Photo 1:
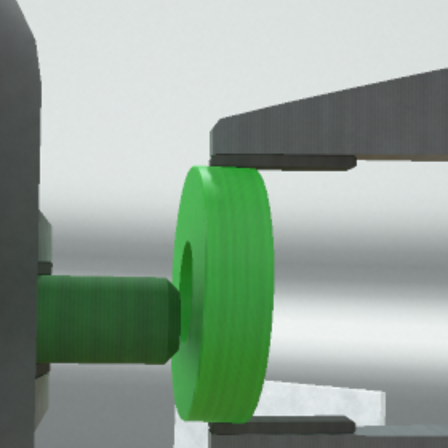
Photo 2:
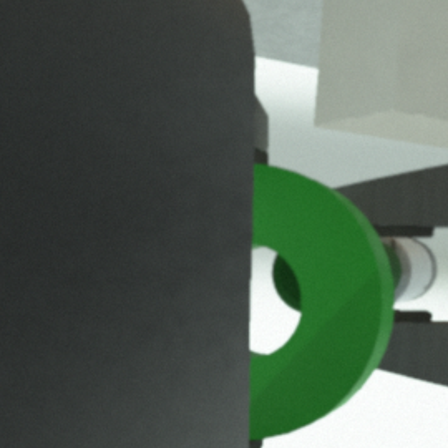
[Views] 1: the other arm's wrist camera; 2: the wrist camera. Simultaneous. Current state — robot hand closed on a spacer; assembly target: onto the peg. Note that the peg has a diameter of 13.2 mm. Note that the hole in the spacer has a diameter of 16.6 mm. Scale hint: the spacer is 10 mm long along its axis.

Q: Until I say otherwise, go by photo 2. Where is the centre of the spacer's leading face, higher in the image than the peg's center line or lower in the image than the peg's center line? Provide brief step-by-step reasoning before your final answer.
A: Leading end at x=268, y=299, peg at x=308, y=273
Gap along the axis ≈ 1.6 mm
Pushed straight on, it lands at x=271, y=299
Its miss has a component of 22.0 px down in the image
Scale that way ≈ 6.35 px/mm
Offset = 22.0 / 6.35 = 3.5 mm
=> lower
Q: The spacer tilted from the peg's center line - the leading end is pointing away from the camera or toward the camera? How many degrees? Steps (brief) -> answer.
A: Leading end at x=268, y=299
10 mm back along its center line: x=246, y=300
If it were straight, that would be at x=248, y=302
The difference has a component of 1.9 px away from the camera
At about 6.55 px/mm, that's 1.9 / 6.55 = 0.3 mm
Its rear end leans asin(0.3 / 10) = 2° that way, so its leading end points toward the camera
=> 2° toward
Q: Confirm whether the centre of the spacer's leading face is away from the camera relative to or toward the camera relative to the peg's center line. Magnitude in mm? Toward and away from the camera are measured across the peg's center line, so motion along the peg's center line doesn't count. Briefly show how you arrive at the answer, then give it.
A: Photo 2: leading end at x=268, y=299, peg at x=308, y=273
Photo 1: leading end at x=185, y=292, peg at x=178, y=321
Let g be the gap along the axis, d the offset away from photo 2's camera, and s the offset downward in photo 2
s ≈ 3.5 mm
In photo 2 it looks 6.5 mm out along the axis: 0.25 g + 0.97 d - 0.05 s = 6.5
In photo 1 it looks 1.1 mm out along the axis: 1.0 g - 0.09 d + 0.02 s = 1.1
Solving: g = 1.6 mm, d = 6.5 mm
=> 6.5 mm away
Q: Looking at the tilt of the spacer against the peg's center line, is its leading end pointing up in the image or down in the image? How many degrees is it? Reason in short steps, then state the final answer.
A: Leading end at x=268, y=299
10 mm back along its center line: x=246, y=300
If it were straight, that would be at x=248, y=302
The difference has a component of 2.0 px up in the image
At about 6.85 px/mm, that's 2.0 / 6.85 = 0.3 mm
Its rear end leans asin(0.3 / 10) = 2° that way, so its leading end points down in the image
=> 2° down
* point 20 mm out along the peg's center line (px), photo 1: x=307, y=323
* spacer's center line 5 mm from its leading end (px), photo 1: x=216, y=293
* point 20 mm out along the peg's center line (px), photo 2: x=272, y=275
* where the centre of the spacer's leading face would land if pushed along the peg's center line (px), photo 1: x=175, y=292
